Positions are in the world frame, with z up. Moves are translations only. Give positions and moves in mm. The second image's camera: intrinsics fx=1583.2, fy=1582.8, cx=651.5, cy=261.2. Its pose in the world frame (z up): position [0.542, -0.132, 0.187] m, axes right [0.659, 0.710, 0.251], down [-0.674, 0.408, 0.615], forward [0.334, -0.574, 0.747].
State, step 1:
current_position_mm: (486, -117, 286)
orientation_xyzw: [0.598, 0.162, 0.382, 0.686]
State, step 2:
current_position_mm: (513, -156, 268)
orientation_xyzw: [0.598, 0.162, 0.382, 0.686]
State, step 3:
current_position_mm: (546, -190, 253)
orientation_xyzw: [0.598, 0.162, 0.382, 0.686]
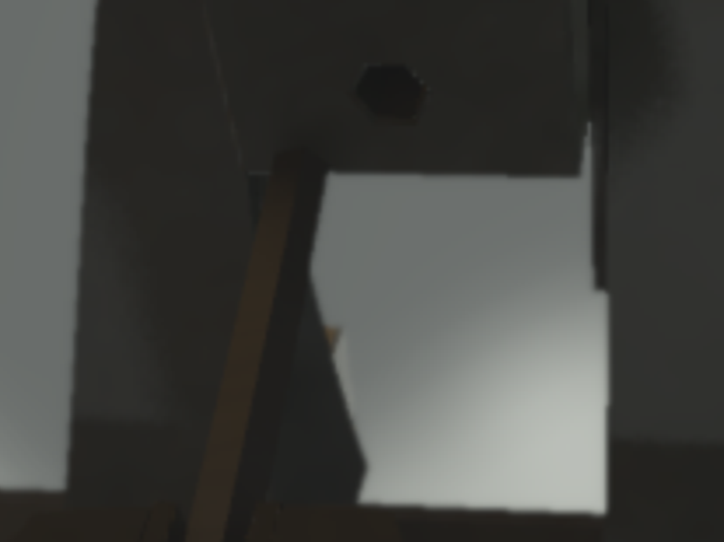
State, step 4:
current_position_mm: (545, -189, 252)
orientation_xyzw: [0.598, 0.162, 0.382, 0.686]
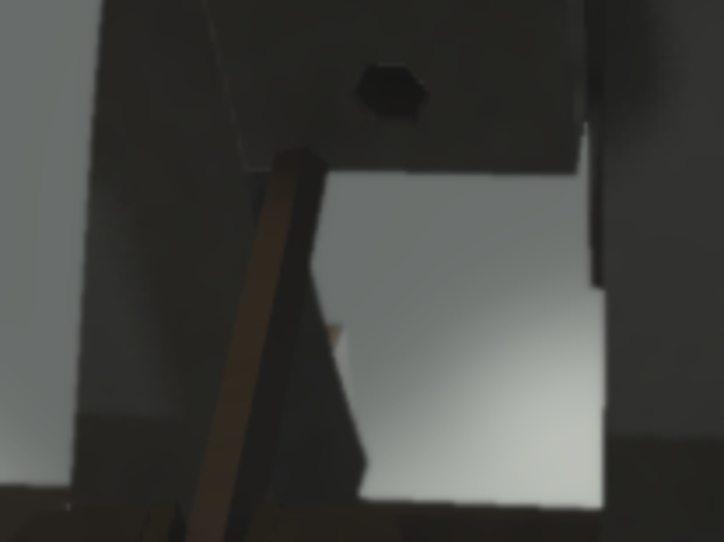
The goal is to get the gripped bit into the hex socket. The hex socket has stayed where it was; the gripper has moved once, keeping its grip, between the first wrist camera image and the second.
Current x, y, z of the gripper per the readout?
(545, -189, 252)
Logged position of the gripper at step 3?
(546, -190, 253)
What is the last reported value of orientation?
[0.598, 0.162, 0.382, 0.686]
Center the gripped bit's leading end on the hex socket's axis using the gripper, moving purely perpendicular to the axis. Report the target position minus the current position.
(5, 5, -3)
